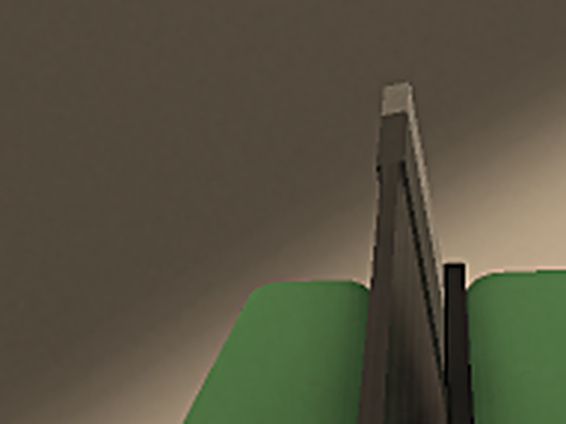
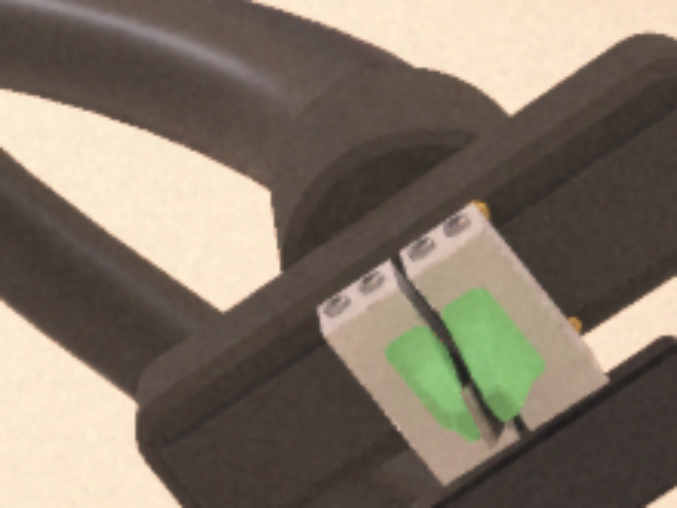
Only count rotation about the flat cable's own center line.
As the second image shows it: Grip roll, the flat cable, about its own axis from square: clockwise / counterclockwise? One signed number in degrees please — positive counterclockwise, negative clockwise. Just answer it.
-10

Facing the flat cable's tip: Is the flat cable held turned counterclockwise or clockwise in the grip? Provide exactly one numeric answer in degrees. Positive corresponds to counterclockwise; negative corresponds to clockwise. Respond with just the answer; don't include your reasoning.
-10
